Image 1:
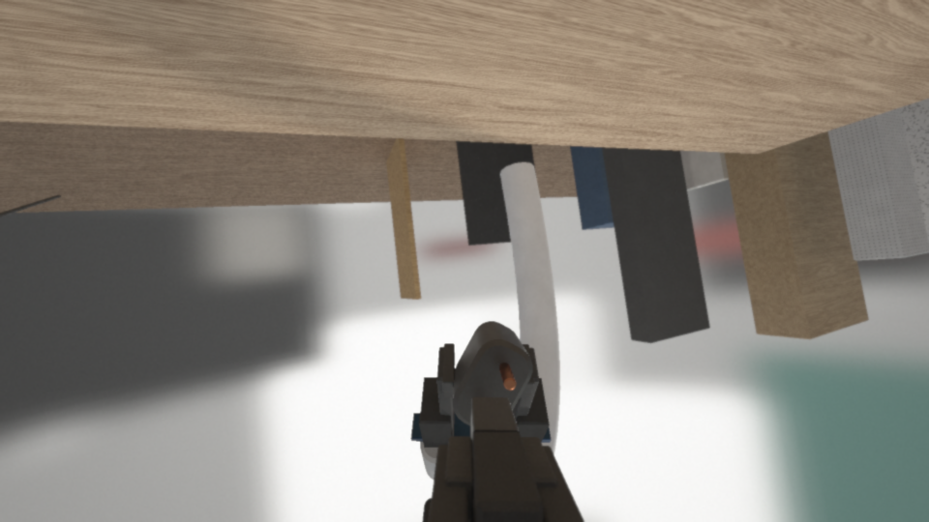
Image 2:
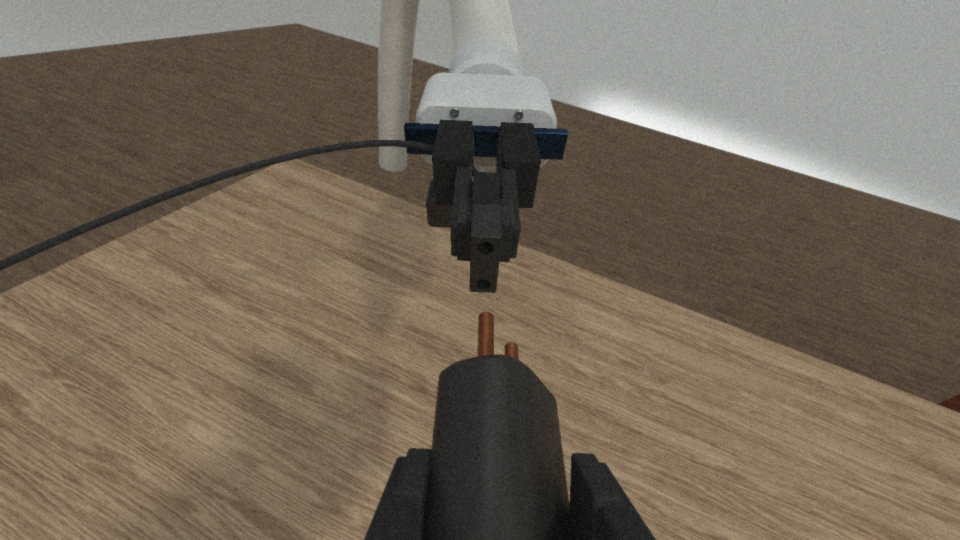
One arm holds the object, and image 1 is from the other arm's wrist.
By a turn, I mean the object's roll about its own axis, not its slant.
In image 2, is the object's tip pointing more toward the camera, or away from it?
Away

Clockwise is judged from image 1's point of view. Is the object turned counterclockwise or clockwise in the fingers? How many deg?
Clockwise, 28°

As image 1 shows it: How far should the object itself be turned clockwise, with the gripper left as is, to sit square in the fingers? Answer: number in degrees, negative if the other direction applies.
-28
